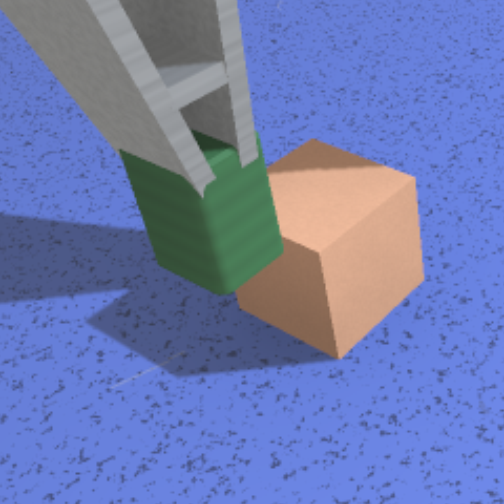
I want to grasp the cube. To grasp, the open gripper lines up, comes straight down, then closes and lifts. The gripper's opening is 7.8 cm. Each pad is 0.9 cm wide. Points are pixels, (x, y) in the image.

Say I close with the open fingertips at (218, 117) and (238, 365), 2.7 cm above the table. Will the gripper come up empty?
Yes.
